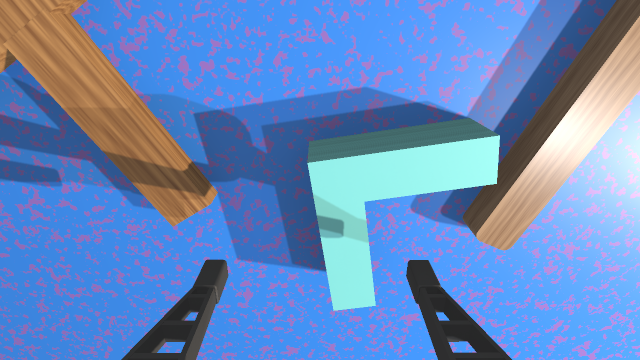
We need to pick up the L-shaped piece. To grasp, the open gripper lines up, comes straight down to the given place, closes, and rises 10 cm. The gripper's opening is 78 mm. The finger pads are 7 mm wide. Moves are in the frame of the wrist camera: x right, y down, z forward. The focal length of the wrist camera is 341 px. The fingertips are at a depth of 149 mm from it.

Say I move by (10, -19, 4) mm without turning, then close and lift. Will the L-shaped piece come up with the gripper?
No.

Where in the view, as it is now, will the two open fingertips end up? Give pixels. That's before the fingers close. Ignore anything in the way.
(253, 223) and (427, 223)

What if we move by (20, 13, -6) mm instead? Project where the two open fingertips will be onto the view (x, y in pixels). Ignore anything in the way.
(271, 303) and (458, 303)

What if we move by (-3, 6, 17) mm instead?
(232, 271) and (392, 271)
